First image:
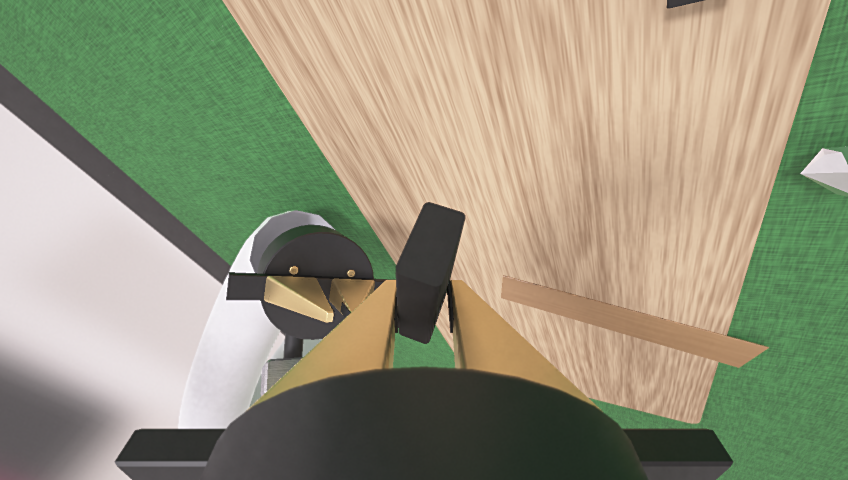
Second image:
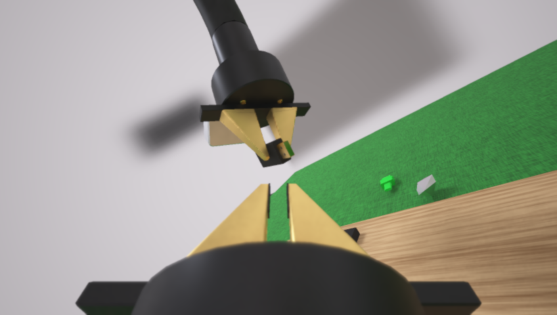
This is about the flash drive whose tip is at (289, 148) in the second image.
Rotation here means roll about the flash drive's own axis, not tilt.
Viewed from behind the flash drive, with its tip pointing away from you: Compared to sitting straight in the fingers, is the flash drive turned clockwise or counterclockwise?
clockwise

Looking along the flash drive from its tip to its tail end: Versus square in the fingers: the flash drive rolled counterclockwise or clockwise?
counterclockwise
